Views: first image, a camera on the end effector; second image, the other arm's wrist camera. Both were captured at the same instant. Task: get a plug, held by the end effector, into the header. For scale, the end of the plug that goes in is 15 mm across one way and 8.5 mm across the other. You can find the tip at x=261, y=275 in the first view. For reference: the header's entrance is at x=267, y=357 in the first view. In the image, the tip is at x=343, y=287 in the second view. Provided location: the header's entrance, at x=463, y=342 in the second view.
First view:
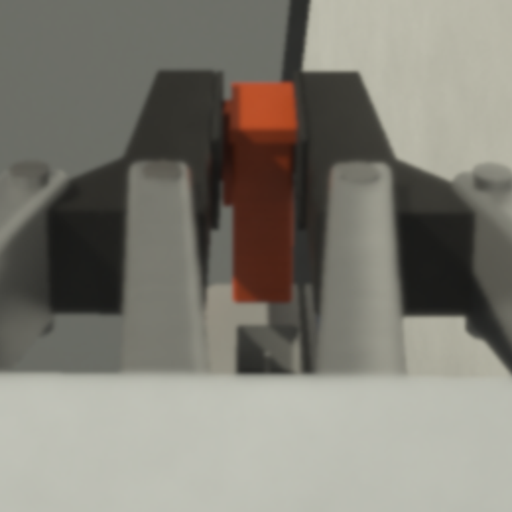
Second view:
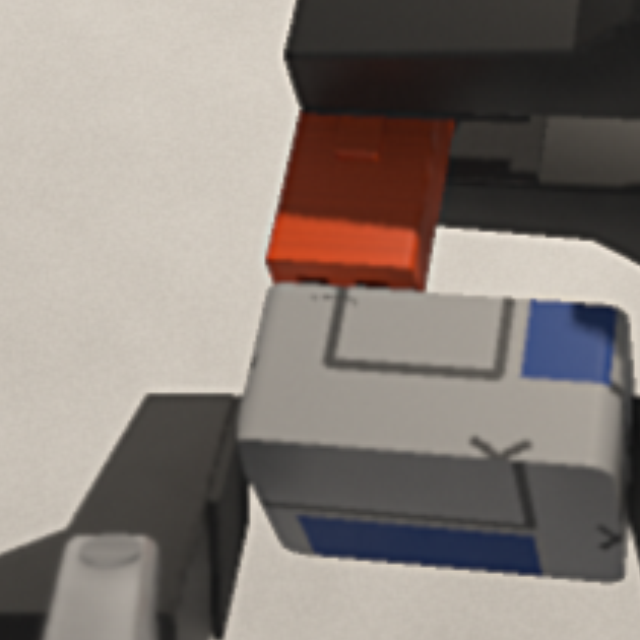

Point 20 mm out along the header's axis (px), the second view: x=489, y=170
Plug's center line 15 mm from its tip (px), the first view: x=262, y=181

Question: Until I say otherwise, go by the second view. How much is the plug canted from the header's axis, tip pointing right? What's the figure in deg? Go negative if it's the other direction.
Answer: 0.0
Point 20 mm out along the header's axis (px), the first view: x=268, y=224

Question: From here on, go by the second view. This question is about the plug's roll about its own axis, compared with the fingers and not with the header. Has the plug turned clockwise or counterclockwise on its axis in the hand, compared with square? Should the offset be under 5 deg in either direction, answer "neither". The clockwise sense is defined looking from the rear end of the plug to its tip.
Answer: neither
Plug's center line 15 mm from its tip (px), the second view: x=368, y=162
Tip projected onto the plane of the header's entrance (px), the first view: x=261, y=305
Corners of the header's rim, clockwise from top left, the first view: x=236, y=324, x=297, y=325, x=302, y=392, x=234, y=392

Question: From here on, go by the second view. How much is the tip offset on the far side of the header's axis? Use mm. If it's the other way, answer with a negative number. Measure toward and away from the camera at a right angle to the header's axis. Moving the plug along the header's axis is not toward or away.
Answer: 2.2
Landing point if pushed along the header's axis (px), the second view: x=335, y=330
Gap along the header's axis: 4.8 mm
